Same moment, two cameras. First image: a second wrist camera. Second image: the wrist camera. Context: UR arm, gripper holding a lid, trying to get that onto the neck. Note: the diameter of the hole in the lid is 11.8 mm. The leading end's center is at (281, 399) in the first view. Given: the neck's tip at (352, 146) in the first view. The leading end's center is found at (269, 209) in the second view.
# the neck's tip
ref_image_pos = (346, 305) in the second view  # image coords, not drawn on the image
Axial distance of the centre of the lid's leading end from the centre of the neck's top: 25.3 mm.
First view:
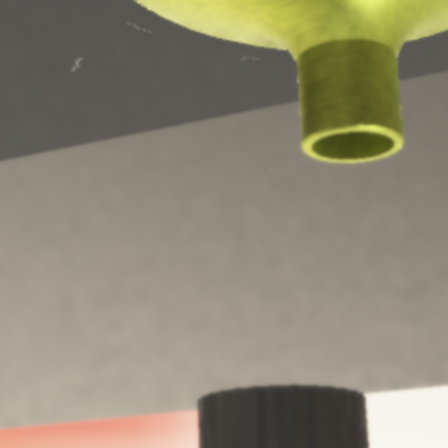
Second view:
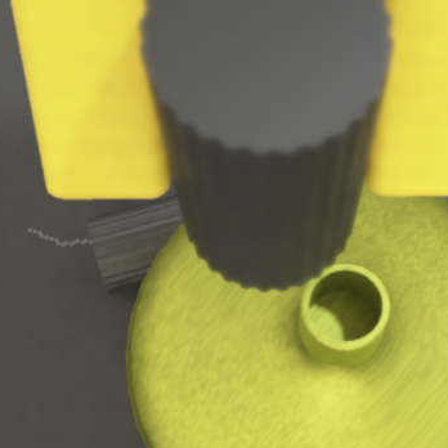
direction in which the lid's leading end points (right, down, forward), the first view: [-0.01, -0.90, 0.44]
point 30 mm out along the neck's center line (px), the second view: (369, 214)
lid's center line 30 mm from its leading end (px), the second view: (267, 40)
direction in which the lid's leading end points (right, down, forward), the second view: [-0.08, 0.21, 0.98]
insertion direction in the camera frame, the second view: [-0.08, 0.21, 0.97]
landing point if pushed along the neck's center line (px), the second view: (271, 287)
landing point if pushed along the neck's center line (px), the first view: (270, 138)

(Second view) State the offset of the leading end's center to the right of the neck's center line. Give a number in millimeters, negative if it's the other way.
-9

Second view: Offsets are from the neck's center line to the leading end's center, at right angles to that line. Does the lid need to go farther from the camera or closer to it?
Closer to the camera, by 1 mm.

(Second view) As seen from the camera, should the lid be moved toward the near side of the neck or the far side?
near
